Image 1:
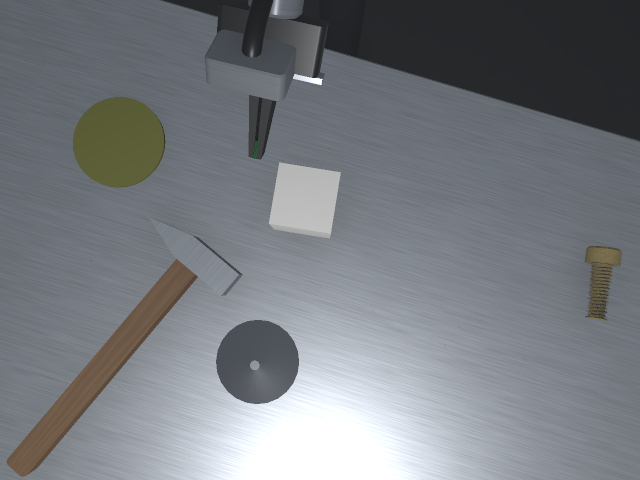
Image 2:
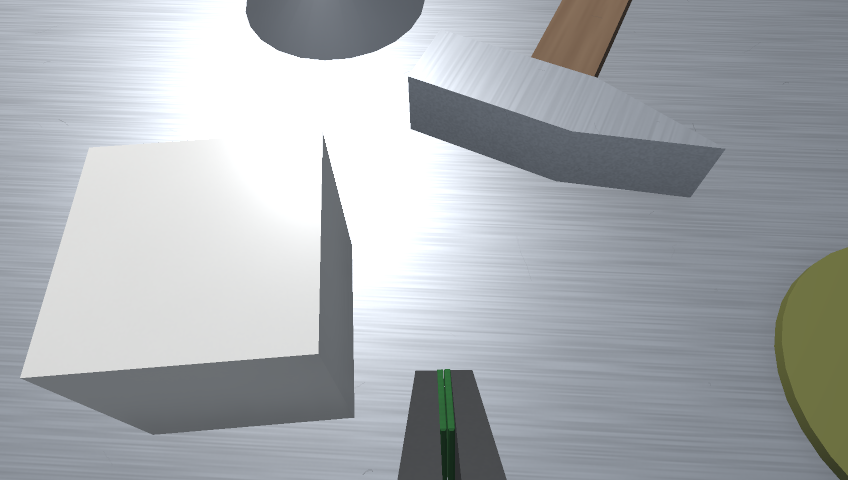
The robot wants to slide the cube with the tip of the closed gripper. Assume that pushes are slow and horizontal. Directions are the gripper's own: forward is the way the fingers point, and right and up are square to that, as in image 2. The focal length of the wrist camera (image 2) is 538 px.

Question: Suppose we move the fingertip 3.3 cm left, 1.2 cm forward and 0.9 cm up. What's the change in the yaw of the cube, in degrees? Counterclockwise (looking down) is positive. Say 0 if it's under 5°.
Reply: -11

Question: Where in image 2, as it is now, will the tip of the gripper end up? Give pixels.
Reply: [295, 333]

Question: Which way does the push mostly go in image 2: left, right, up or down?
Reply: left

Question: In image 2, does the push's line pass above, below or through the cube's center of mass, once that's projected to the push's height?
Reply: Below it
